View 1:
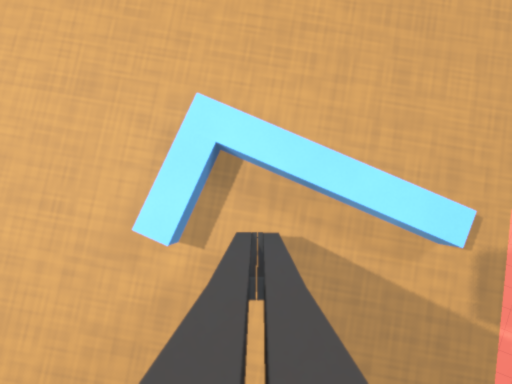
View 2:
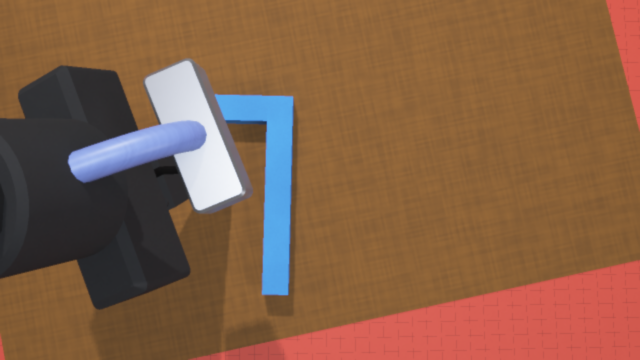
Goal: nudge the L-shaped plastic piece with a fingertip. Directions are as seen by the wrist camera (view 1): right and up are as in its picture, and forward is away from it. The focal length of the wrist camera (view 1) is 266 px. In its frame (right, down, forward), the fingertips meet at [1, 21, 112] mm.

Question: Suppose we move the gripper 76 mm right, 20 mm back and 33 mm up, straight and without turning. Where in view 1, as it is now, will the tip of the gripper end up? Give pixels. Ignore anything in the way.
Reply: [477, 157]

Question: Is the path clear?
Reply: Yes.
